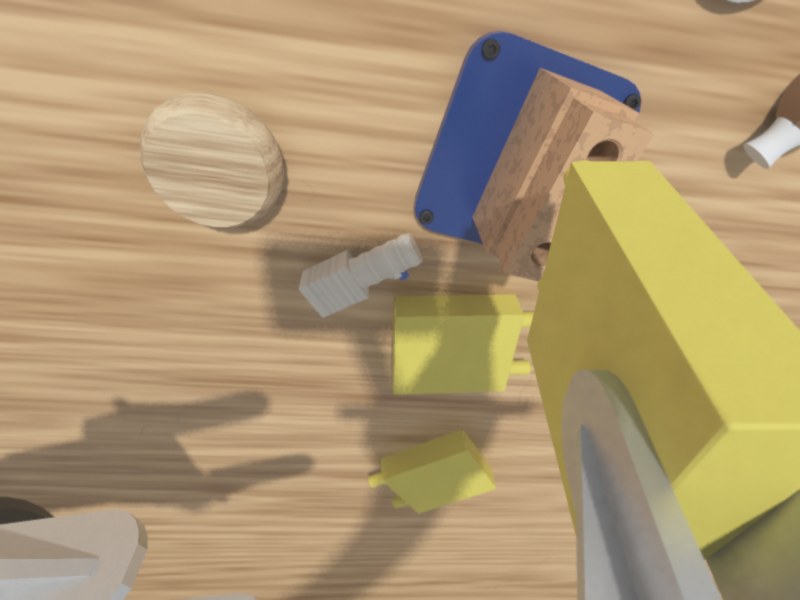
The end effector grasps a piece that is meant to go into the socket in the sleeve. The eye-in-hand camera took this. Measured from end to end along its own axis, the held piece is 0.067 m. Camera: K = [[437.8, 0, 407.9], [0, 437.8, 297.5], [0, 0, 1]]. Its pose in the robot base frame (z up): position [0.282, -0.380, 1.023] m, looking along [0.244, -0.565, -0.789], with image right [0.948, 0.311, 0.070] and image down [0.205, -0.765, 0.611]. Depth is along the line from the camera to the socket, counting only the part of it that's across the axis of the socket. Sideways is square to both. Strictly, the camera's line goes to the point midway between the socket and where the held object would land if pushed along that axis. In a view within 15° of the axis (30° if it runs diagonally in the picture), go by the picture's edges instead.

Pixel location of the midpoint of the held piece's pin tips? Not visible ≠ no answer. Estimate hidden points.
(563, 233)
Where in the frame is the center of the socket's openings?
(572, 210)
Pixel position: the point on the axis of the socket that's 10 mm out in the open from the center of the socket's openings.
(586, 227)
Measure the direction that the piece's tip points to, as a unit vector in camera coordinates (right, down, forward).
[0.01, -0.68, 0.74]
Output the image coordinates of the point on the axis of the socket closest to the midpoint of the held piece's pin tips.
(598, 242)
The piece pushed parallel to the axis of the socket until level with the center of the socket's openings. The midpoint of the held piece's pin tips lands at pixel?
(541, 202)
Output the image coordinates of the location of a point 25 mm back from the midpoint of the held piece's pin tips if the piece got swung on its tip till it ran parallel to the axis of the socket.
(608, 297)
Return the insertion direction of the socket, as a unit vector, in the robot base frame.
[0.00, 0.00, -1.00]
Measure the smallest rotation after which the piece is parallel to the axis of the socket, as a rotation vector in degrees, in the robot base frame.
[-6, 3, 0]
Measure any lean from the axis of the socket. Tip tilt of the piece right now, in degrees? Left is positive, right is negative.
-7°
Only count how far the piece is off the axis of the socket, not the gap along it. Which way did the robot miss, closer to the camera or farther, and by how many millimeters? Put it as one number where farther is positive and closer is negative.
-8.4 mm
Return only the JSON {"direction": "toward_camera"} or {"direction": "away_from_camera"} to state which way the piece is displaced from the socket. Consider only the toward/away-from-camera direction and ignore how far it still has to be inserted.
{"direction": "toward_camera"}
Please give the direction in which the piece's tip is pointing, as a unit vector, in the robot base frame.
[0.05, 0.10, -0.99]
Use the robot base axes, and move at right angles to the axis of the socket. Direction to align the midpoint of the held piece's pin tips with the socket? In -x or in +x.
+x
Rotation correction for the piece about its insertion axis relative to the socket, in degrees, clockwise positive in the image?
+19
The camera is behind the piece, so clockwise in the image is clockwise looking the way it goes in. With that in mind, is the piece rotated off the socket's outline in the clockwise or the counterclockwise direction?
It's rotated off in the counterclockwise direction.
